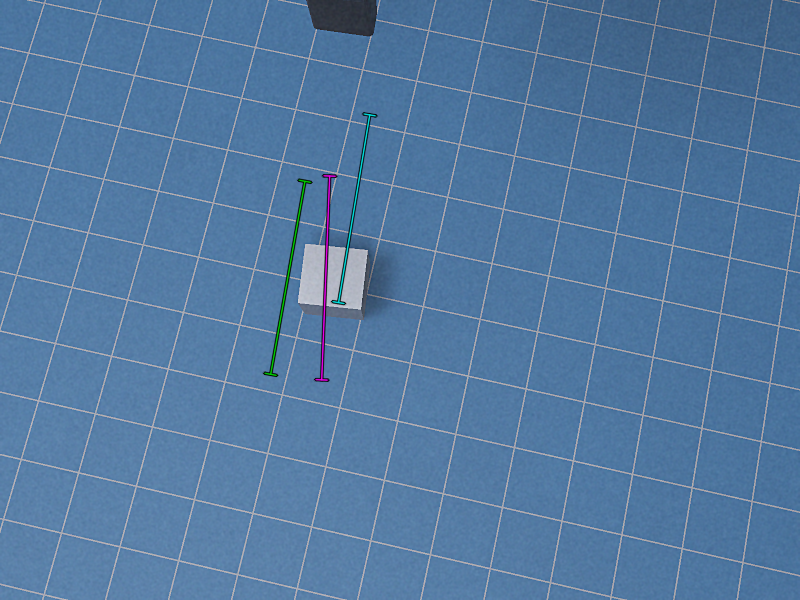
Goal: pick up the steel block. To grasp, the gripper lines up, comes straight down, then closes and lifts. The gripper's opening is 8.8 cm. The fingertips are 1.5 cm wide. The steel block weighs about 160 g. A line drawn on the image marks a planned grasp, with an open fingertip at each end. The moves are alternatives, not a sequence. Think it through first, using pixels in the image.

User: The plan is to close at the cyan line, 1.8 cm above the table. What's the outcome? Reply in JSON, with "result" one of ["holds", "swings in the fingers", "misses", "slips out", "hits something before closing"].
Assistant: Open fingertips: (338, 302) and (369, 114)
Way in: a finger hits the steel block at (353, 303).
Answer: {"result": "hits something before closing"}

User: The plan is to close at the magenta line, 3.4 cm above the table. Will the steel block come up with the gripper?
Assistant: Open fingertips: (321, 379) and (329, 176)
Way in: clear.
Between the pads: nothing. They close 0.5 cm short of it.
Answer: No
